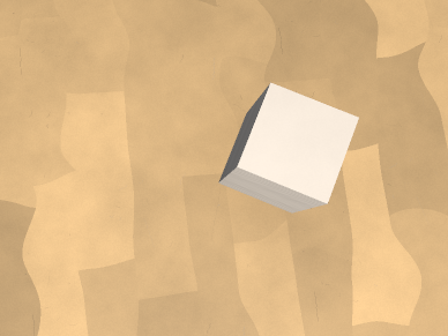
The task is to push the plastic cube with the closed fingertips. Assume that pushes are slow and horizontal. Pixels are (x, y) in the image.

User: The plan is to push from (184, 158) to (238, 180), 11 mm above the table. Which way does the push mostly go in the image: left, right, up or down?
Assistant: right

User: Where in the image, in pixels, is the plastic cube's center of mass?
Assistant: (282, 153)

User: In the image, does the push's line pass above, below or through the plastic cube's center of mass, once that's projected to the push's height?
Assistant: Below it

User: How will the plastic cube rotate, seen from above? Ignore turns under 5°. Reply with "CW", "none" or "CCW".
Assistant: CCW
